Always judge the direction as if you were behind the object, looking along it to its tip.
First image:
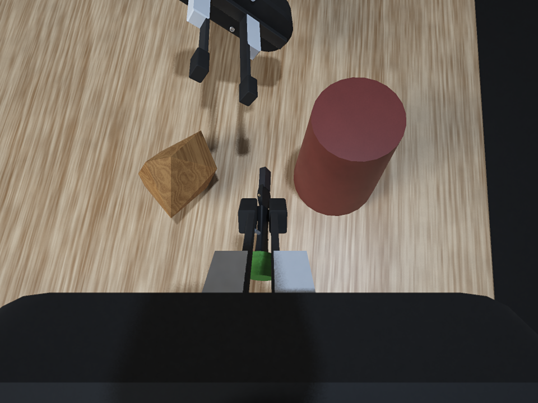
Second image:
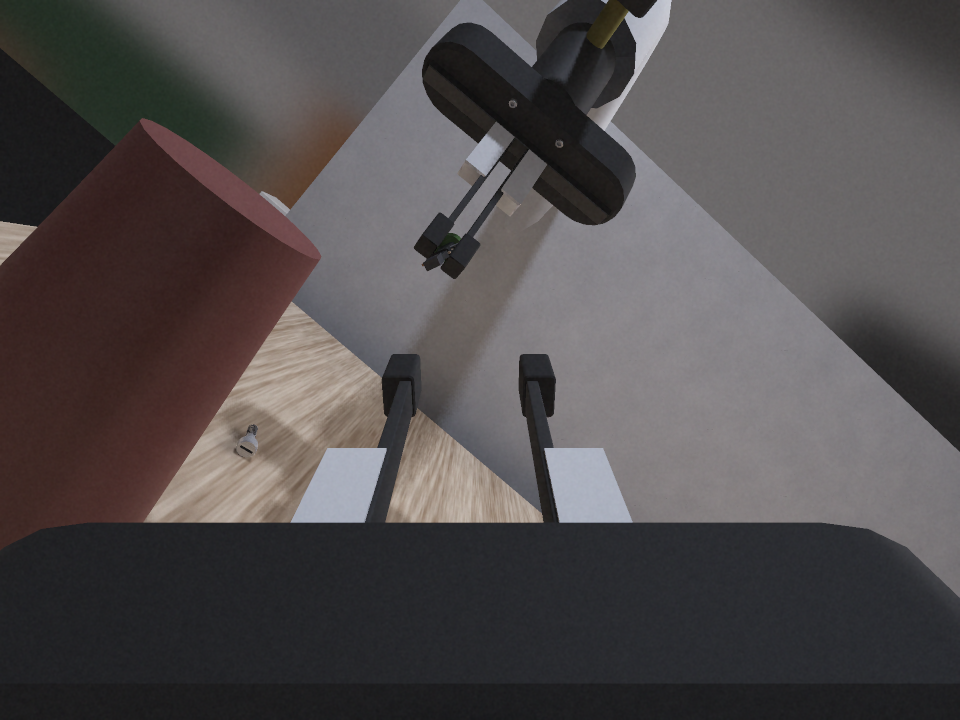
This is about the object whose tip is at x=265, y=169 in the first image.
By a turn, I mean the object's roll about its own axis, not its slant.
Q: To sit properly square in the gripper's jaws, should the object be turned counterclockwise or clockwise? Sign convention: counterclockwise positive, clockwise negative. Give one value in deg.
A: -28
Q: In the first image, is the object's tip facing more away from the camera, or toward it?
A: away
